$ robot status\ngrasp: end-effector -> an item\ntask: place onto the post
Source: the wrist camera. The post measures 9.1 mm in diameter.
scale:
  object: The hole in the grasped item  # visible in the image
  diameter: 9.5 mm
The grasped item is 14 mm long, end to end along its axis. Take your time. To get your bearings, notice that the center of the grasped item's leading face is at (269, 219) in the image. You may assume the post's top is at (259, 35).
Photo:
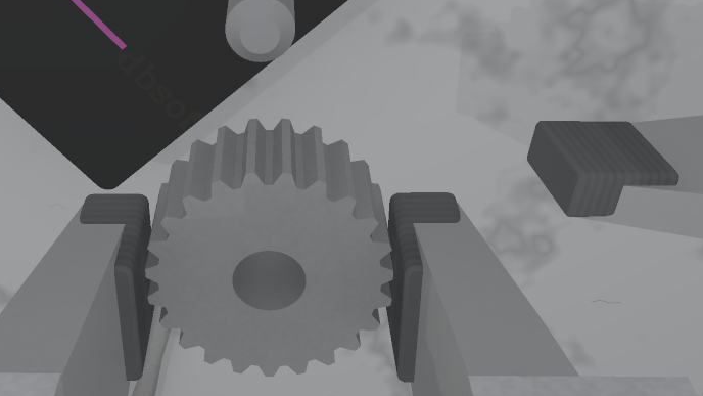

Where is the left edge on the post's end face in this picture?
(240, 35)

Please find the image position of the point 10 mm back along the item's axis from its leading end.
(269, 260)

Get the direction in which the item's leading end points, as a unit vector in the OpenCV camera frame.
[0.04, -0.48, 0.87]

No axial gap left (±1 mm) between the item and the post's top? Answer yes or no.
yes

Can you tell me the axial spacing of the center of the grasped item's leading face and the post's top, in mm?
0.2 mm

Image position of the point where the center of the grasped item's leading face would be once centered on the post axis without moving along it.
(259, 36)

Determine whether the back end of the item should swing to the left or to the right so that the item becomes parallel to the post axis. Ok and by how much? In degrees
0°

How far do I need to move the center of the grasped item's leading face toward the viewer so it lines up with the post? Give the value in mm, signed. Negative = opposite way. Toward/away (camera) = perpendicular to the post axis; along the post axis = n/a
27.8

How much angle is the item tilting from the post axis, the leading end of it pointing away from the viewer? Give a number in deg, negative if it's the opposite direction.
0

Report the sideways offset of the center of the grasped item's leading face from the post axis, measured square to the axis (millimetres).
27.8 mm
